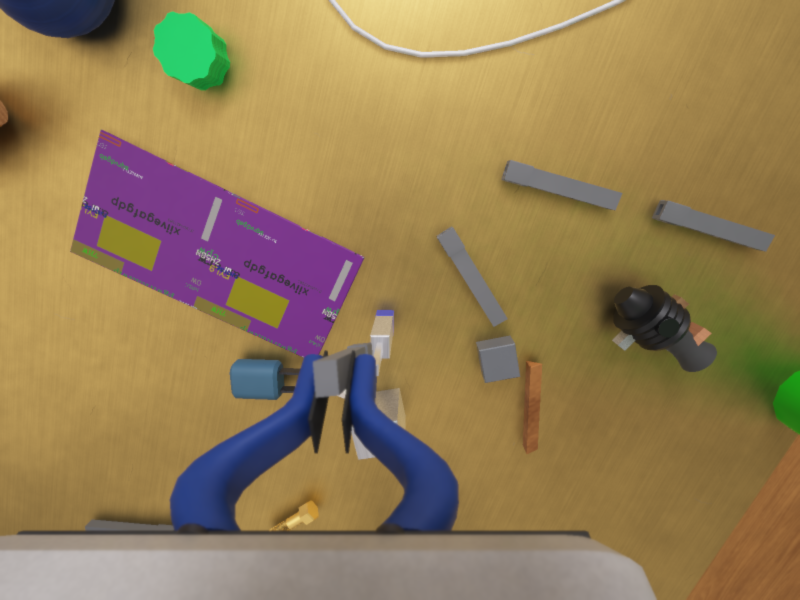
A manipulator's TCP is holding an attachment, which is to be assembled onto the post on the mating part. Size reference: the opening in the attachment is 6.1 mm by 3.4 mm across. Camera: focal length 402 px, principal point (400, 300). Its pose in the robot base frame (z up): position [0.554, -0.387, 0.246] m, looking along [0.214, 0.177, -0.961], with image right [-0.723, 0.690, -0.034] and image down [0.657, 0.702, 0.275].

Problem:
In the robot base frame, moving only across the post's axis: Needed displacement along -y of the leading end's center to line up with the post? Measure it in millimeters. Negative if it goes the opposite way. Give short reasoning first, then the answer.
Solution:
Move right ≈ 6.5 mm, along [-0.53, 0.85, 0.00]
Move farther from the camera ≈ 9.3 mm, along [0.85, 0.53, 0.00]
y: 6.5 × 0.85 + 9.3 × 0.53 = 10.5 mm
So: -10.5
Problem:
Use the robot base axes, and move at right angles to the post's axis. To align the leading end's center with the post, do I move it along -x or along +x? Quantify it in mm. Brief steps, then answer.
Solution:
Move right ≈ 6.5 mm, along [-0.53, 0.85, 0.00]
Move farther from the camera ≈ 9.3 mm, along [0.85, 0.53, 0.00]
x: 6.5 × -0.53 + 9.3 × 0.85 = 4.5 mm
So: 4.5 mm +x
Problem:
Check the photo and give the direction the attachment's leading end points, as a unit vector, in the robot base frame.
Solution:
[0.19, 0.25, -0.95]
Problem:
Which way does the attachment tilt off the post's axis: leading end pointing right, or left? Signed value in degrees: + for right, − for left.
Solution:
6
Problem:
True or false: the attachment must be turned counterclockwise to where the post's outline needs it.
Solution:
False
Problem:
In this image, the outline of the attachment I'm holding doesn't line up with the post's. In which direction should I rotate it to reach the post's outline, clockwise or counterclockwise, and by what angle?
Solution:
Clockwise, 7°.
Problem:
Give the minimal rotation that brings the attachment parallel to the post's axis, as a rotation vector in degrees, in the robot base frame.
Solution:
[-15, 11, 0]
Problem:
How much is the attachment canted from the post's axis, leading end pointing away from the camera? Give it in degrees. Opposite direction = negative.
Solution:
17
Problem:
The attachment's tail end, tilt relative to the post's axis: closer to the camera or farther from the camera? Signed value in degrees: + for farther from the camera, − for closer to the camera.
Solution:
-17
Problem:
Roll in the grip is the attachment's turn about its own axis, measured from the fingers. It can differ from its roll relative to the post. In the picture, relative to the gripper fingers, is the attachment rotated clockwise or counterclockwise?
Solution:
It's rotated counterclockwise.
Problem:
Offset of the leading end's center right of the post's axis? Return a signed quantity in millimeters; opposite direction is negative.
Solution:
-6.5
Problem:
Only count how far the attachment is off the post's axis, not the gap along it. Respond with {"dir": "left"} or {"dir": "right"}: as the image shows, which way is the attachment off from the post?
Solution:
{"dir": "left"}
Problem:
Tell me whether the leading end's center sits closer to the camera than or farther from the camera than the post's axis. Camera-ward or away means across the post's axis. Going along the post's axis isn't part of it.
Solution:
Closer
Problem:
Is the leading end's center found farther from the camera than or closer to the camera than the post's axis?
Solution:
Closer
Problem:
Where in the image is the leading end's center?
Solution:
(363, 355)
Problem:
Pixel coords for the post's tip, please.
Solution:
(375, 370)
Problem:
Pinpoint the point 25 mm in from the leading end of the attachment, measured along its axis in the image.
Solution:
(352, 362)
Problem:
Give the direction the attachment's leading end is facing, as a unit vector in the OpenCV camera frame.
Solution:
[0.07, 0.04, 1.00]
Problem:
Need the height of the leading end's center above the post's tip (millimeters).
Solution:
8.1
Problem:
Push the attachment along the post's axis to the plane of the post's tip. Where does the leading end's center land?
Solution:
(365, 348)
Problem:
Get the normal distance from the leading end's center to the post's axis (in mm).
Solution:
11.4
